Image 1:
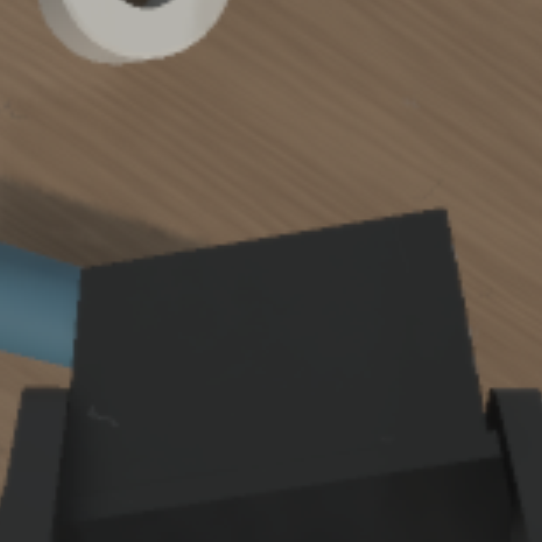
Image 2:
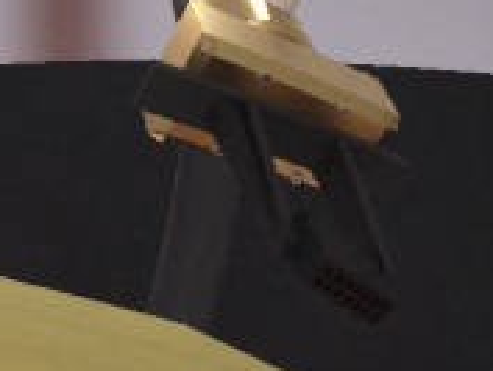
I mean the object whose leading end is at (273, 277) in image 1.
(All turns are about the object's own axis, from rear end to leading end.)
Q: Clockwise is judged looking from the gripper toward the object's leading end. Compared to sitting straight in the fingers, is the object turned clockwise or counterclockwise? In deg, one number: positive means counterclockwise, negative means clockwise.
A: +13
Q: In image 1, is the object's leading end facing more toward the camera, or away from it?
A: Away
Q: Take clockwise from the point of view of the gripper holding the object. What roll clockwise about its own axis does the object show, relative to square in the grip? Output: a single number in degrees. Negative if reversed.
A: -13
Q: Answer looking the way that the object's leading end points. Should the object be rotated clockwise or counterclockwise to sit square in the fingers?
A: Clockwise
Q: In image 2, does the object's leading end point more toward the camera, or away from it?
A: Toward
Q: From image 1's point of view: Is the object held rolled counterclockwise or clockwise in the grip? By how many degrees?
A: 13 degrees counterclockwise
